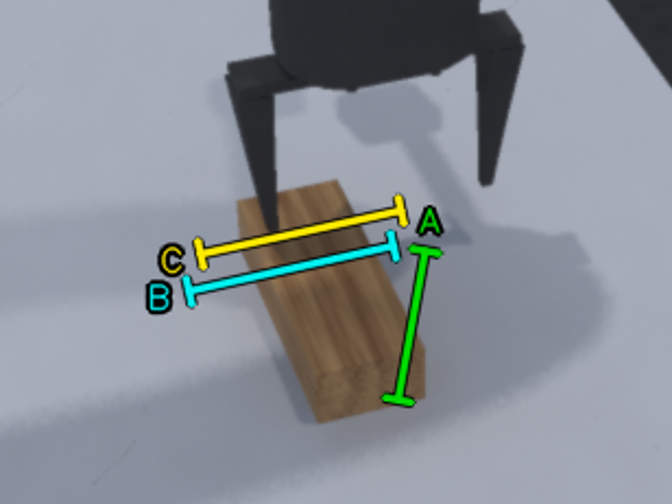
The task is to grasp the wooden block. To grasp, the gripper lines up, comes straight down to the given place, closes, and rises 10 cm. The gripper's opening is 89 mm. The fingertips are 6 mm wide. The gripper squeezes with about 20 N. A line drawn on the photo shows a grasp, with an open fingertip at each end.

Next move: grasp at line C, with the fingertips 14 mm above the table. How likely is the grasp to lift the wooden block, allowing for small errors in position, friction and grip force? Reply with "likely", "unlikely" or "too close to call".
likely
